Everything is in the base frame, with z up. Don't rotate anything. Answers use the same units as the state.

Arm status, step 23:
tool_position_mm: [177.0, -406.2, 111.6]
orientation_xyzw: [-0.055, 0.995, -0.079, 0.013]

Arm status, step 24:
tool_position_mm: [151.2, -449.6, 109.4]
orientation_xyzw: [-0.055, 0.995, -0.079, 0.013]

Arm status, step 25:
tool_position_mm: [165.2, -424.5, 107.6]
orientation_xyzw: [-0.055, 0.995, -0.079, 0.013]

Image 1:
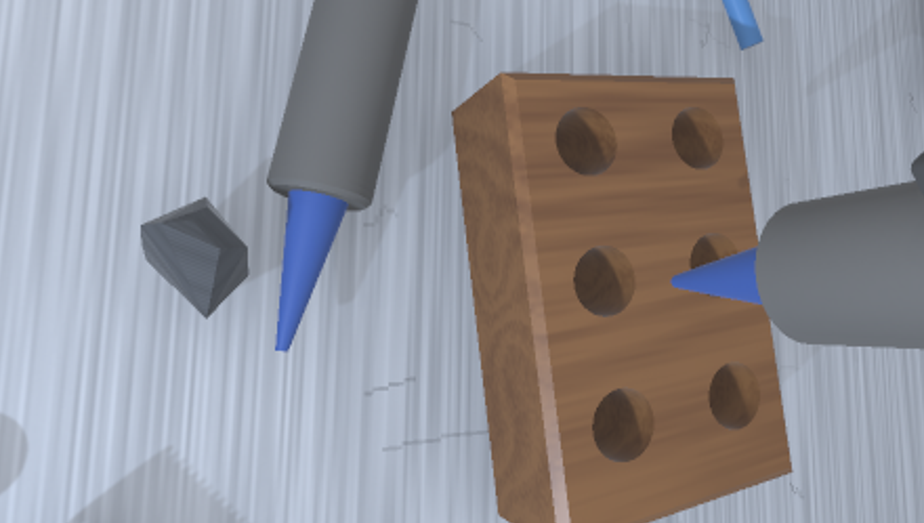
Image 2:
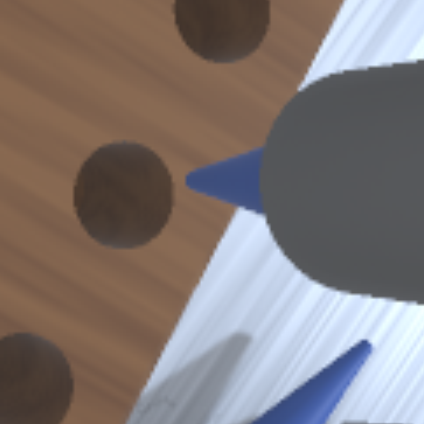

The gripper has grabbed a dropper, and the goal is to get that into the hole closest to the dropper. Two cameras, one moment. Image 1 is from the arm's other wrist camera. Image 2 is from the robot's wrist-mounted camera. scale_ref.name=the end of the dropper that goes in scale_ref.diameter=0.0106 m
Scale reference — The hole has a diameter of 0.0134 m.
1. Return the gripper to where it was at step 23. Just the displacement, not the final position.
[11.8, 18.3, 4.0]
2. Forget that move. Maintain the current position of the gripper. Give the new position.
[165.2, -424.5, 107.6]
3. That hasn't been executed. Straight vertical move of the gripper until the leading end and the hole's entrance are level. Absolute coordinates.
[165.2, -424.5, 87.9]
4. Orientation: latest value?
[-0.055, 0.995, -0.079, 0.013]
